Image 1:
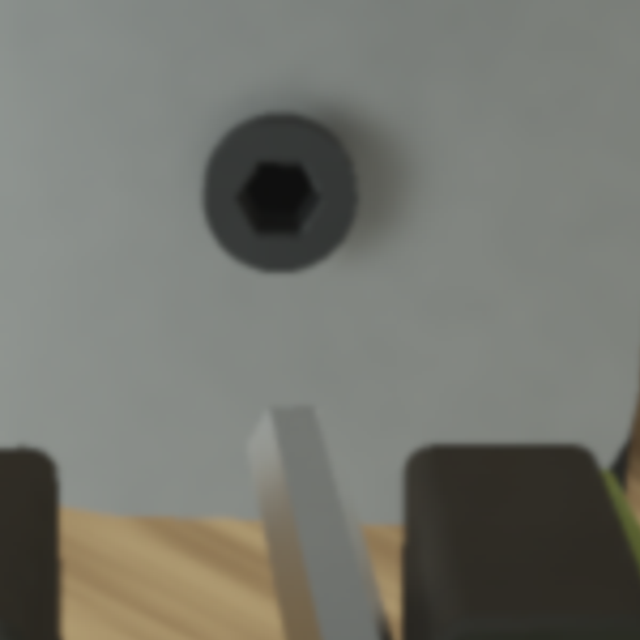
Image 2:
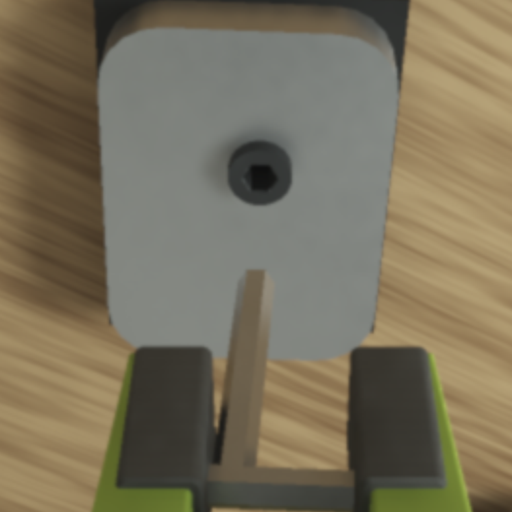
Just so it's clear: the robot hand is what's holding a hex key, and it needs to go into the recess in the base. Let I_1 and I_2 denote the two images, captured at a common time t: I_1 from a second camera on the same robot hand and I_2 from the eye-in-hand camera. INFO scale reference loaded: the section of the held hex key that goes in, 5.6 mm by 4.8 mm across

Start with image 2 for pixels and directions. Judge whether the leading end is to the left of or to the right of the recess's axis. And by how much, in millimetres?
0 mm

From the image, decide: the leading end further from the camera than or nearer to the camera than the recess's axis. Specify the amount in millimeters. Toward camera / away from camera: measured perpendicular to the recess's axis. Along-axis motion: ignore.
6 mm nearer

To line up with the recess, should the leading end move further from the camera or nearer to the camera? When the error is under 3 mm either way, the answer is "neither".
Further

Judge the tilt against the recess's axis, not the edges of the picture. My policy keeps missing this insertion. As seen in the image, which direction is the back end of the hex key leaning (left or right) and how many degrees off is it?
Left, 3 degrees

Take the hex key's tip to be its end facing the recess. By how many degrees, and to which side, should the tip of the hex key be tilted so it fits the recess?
3° to the left
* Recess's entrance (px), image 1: (280, 199)
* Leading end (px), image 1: (291, 441)
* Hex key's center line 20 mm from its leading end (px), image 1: (319, 557)
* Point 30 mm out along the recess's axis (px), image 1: (288, 311)
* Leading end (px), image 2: (256, 281)
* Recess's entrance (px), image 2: (259, 178)
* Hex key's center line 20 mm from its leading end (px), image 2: (246, 366)
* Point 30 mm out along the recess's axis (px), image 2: (257, 276)
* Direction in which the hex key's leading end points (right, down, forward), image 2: [0.06, -0.59, 0.80]
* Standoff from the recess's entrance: 39 mm
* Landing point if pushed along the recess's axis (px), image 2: (259, 150)
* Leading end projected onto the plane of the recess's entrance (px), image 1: (279, 273)
